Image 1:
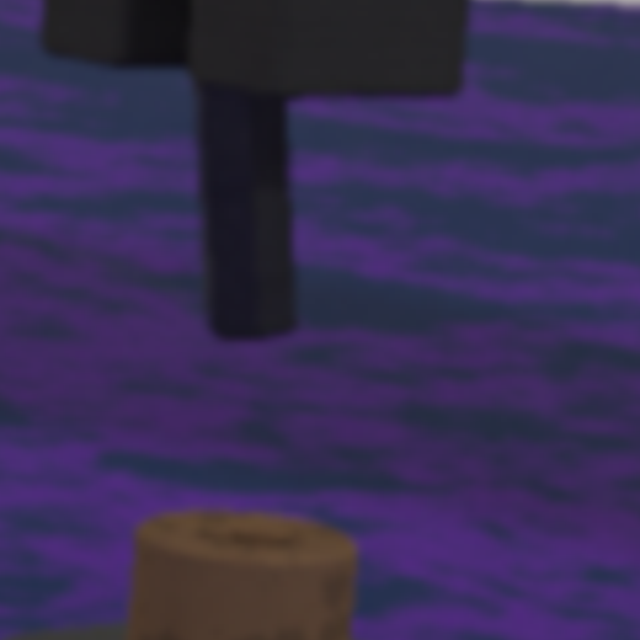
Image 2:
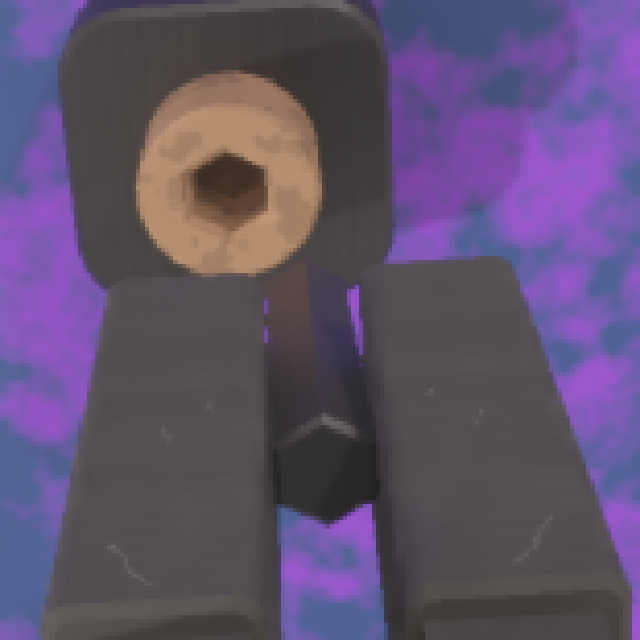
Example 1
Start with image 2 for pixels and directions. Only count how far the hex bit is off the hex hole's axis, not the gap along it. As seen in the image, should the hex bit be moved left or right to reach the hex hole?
Left
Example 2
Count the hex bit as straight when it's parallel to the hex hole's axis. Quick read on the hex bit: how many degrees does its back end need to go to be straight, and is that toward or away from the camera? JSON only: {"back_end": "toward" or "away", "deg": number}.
{"back_end": "away", "deg": 8.7}
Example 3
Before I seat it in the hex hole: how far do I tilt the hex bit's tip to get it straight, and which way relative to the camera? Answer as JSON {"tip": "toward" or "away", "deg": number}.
{"tip": "toward", "deg": 8.7}
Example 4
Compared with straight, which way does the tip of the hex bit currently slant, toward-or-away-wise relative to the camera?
Away from the camera
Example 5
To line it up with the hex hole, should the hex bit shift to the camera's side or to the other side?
the camera's side
